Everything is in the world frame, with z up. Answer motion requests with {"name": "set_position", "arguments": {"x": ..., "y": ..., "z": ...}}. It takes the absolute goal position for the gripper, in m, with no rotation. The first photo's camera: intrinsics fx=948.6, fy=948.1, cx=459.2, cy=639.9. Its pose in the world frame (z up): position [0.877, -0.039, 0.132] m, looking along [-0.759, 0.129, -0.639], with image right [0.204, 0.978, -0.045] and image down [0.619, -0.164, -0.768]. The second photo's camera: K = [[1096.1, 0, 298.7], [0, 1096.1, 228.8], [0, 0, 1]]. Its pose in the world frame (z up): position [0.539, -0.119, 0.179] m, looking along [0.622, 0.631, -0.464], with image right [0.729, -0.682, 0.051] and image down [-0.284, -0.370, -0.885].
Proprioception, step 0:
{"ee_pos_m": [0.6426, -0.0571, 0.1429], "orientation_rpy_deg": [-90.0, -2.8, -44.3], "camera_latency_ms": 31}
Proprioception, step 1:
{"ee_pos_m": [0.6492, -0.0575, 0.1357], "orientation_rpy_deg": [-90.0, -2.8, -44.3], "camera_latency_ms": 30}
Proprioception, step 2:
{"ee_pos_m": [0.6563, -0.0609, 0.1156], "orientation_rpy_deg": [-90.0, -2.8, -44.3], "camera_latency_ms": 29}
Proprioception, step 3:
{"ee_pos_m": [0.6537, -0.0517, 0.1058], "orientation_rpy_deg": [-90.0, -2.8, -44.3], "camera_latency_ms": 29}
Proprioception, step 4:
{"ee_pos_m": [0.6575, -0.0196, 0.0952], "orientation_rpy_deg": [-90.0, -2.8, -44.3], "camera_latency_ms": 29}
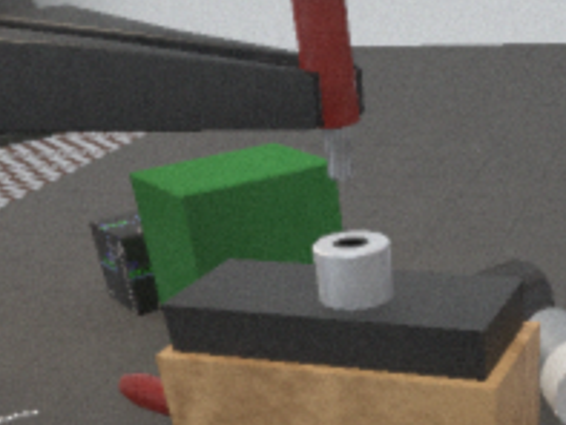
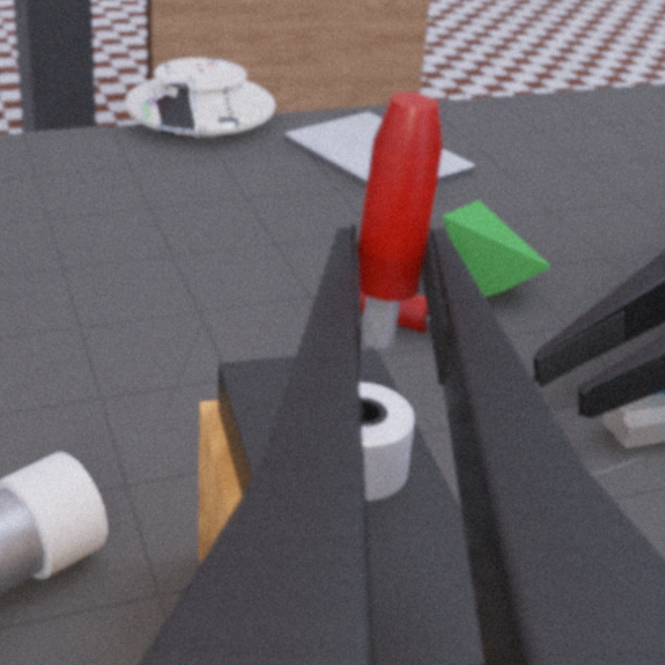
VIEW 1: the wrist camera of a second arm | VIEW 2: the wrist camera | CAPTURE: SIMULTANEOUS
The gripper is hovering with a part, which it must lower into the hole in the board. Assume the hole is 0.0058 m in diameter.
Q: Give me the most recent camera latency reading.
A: 29 ms
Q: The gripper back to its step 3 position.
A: {"name": "set_position", "arguments": {"x": 0.6537, "y": -0.0517, "z": 0.1058}}
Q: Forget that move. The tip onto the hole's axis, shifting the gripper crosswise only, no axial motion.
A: {"name": "set_position", "arguments": {"x": 0.6564, "y": -0.0192, "z": 0.0952}}
